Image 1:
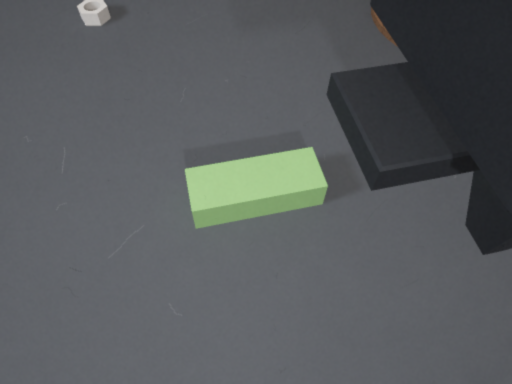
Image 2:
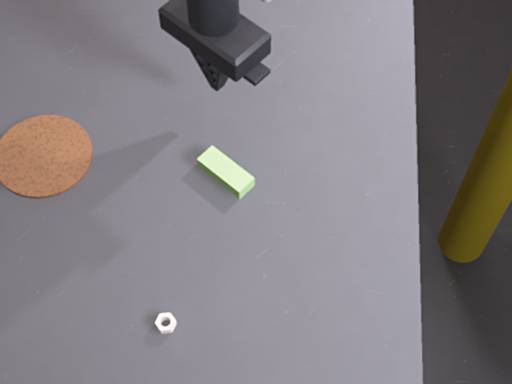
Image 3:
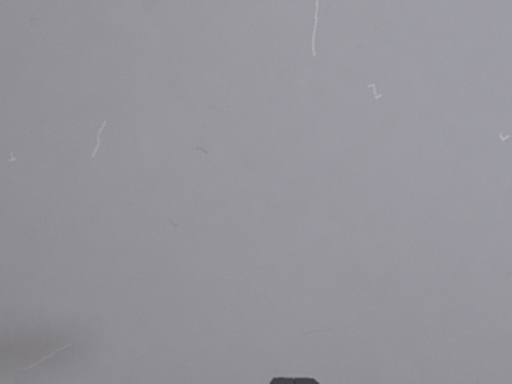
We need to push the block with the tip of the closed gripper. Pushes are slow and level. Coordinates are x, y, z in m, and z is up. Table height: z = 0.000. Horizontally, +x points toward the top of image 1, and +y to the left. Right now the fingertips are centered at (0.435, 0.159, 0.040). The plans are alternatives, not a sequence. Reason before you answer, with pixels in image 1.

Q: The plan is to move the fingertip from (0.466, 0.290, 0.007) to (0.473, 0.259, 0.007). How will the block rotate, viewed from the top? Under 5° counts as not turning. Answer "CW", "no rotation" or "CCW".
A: Center of mass: (255, 186)
Path: (121, 205) to (196, 191)
Looking along the push, its line passes 0.003 m left of the center of mass.
That leaves almost no lever to turn it.
Answer: no rotation

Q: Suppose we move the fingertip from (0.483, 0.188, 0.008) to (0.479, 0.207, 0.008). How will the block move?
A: Center of mass: (255, 186)
Path: (354, 172) to (312, 180)
Looking along the push, its line passes 0.003 m left of the center of mass.
That leaves almost no lever to turn it.
Answer: It slides along with almost no turn.

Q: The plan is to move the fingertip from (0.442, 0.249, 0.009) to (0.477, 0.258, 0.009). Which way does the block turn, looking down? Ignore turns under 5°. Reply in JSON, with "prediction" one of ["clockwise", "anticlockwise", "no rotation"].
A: Center of mass: (255, 186)
Path: (212, 255) to (199, 181)
Looking along the push, its line passes 0.024 m left of the center of mass.
Pushing on the left turns it clockwise.
Answer: {"prediction": "clockwise"}
